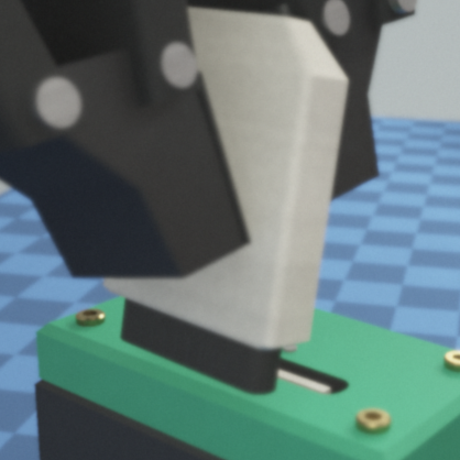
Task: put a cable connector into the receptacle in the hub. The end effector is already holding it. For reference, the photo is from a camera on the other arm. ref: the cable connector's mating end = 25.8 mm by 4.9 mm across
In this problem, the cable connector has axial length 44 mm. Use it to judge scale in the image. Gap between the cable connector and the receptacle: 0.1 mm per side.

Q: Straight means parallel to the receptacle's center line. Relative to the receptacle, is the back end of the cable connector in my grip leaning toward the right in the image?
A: Yes
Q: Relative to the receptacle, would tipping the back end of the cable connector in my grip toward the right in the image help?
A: No
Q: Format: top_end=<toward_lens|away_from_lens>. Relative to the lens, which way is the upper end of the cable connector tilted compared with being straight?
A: top_end=away_from_lens
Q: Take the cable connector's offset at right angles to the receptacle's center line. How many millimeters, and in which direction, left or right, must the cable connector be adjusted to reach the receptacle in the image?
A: 9.2 mm, right
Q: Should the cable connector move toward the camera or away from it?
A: away
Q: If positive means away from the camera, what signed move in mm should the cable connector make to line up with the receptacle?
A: +5.0 mm
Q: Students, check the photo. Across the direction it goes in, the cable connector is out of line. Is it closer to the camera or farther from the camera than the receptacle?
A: Closer
